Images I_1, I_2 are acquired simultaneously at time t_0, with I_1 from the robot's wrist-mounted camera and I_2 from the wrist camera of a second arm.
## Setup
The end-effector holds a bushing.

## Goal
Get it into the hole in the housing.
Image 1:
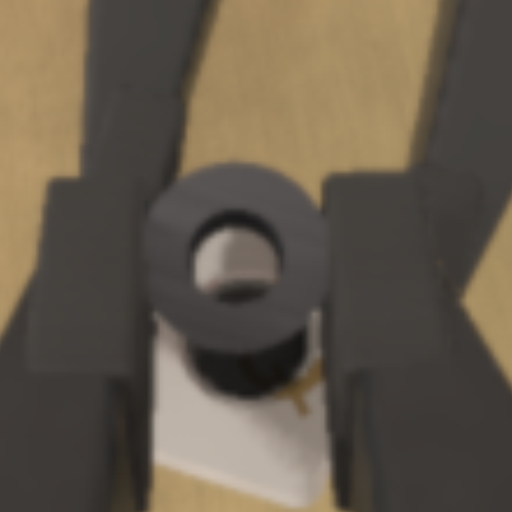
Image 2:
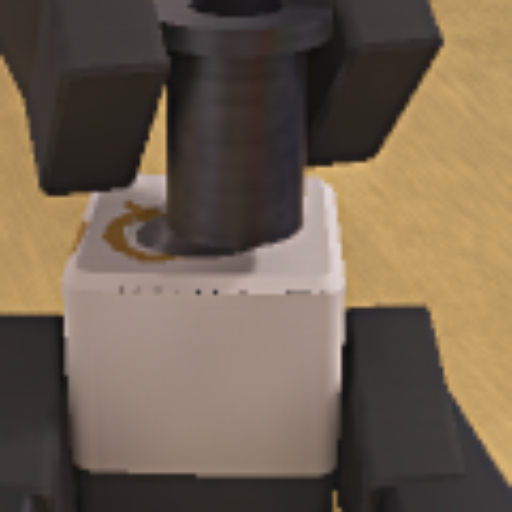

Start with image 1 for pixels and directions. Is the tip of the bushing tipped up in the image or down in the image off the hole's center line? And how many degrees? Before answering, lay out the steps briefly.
Tip at (236, 270)
10 mm back along its center line: (236, 263)
If it were straight, that would be at (236, 263)
The difference has a component of 0.0 px up in the image
At about 12.07 px/mm, that's 0.0 / 12.07 = 0.0 mm
Its tail end leans asin(0.0 / 10) = 0° that way
Final answer: 0 degrees
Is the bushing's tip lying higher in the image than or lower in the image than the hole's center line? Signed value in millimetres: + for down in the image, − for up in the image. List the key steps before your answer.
Tip at (236, 270), hole at (248, 339)
Gap along the axis ≈ 3.0 mm
Pushed straight in, it lands at (236, 271)
Its miss has a component of 67.1 px up in the image
Scale that way ≈ 10.9 px/mm
Offset = 67.1 / 10.9 = 6.2 mm
Final answer: -6.2
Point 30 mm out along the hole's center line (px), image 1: (250, 334)
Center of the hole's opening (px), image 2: (202, 226)
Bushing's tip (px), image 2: (235, 220)
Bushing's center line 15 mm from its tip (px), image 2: (235, 41)
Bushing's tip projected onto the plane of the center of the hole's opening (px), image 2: (235, 254)
